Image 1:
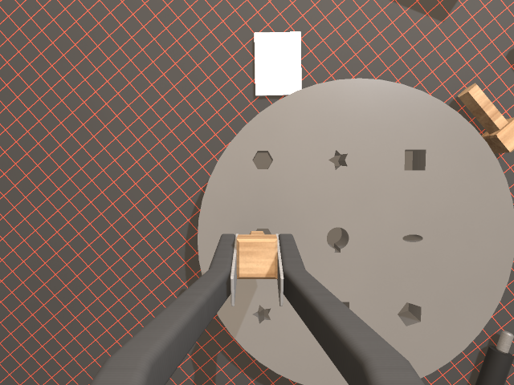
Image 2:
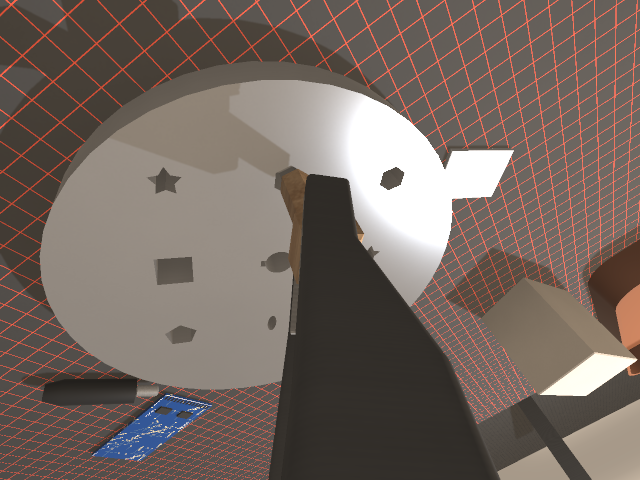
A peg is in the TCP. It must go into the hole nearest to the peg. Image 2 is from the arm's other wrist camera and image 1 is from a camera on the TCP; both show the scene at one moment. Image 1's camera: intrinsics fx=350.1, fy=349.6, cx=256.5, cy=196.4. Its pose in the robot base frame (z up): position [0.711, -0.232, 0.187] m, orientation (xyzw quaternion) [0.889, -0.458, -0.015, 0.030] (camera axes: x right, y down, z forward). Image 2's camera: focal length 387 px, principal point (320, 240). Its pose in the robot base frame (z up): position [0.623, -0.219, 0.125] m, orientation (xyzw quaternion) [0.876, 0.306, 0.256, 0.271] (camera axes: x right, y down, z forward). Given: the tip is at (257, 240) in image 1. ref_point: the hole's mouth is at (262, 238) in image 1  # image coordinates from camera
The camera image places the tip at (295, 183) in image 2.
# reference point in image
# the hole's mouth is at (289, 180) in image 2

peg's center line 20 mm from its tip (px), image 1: (257, 250)
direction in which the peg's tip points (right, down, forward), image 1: [0.00, -0.07, 1.00]
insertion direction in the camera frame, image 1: [0.00, -0.07, 1.00]
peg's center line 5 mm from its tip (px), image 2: (299, 192)
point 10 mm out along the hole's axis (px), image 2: (296, 196)
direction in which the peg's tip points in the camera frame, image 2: [-0.28, -0.63, 0.72]
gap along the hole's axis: 7 mm
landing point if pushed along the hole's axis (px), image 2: (290, 172)
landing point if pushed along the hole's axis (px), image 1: (257, 238)
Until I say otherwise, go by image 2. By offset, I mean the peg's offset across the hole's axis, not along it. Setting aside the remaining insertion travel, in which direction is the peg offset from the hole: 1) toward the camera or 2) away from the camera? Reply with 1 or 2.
1
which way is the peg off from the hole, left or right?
right
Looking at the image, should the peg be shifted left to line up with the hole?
Yes
